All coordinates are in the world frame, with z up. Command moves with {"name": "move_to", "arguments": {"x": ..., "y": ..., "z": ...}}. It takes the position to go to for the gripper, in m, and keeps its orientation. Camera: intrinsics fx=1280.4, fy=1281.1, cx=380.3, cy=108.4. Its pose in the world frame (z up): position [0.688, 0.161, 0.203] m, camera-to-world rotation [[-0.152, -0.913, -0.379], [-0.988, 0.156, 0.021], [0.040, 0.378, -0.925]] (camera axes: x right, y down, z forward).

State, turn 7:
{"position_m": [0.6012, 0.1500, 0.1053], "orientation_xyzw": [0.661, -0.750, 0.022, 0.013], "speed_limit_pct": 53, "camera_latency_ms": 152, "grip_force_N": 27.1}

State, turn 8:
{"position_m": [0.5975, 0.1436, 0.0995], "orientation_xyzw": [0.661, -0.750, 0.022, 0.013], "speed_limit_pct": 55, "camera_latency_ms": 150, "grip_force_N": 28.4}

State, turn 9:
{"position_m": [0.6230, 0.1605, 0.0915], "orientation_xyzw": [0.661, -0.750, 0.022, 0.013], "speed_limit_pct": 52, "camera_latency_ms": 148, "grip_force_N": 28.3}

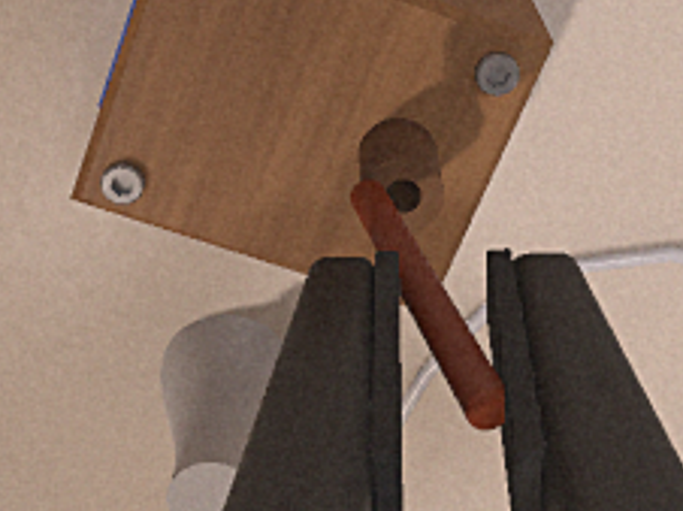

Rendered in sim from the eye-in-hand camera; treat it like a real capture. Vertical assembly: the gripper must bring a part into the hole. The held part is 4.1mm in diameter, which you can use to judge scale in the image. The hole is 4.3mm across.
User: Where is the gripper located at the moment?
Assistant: [0.6230, 0.1605, 0.0915]
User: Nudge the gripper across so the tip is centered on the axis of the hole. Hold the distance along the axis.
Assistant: {"name": "move_to", "arguments": {"x": 0.6219, "y": 0.1565, "z": 0.0915}}
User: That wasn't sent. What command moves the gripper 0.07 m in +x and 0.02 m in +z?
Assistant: {"name": "move_to", "arguments": {"x": 0.6930, "y": 0.1605, "z": 0.1115}}
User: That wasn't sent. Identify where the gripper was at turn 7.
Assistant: [0.6012, 0.1500, 0.1053]
